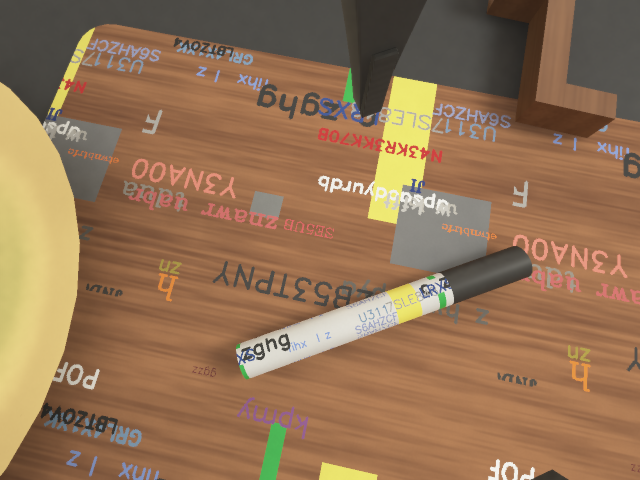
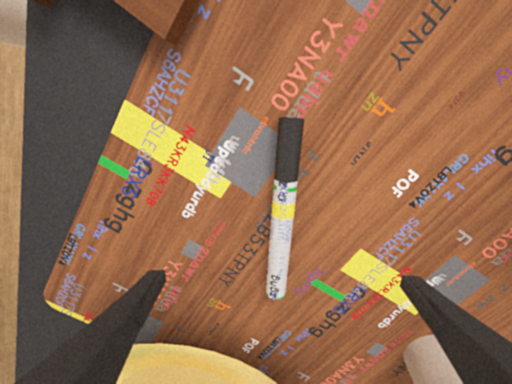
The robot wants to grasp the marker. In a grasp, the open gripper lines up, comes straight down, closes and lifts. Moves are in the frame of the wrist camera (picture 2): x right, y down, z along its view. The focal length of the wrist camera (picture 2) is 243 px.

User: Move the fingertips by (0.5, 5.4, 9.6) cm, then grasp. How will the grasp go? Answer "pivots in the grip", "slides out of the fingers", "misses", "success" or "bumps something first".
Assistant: misses

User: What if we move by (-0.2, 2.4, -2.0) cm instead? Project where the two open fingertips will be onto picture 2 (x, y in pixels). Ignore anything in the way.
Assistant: (139, 357) and (426, 366)

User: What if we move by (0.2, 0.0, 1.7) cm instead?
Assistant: (182, 263) and (384, 268)

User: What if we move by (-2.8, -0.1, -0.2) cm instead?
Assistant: (103, 274) and (339, 279)

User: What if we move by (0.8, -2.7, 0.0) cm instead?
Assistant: (183, 216) and (417, 220)
